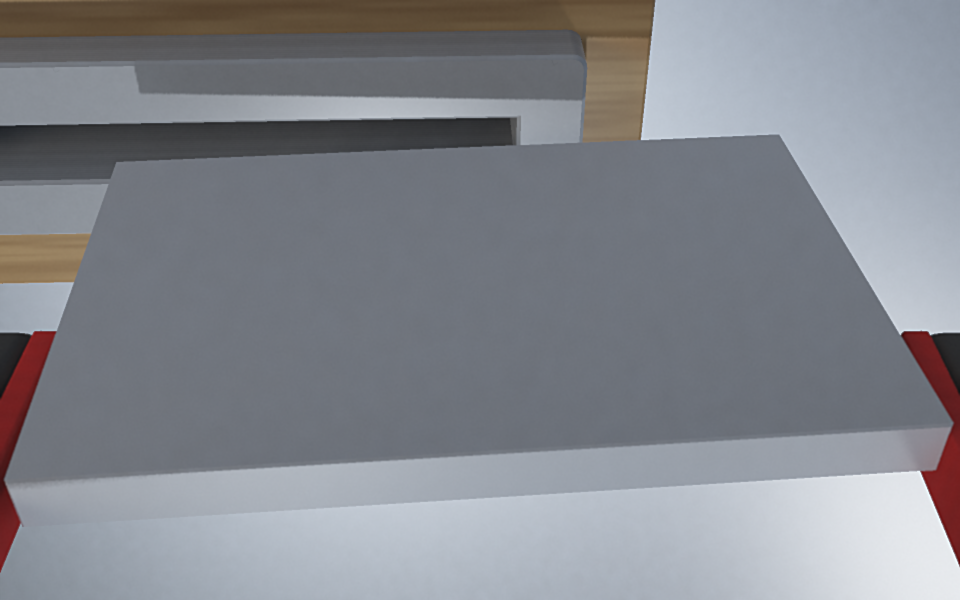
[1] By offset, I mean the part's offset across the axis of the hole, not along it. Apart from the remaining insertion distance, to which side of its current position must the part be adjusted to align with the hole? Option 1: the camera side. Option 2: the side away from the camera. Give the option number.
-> 2
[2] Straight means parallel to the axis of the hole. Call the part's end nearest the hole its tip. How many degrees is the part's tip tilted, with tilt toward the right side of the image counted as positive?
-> -3°
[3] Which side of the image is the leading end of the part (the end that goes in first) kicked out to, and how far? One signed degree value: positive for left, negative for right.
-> 3°
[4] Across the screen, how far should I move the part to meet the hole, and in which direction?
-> 26.3 mm to the left
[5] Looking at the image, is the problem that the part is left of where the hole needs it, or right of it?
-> It's right of it.
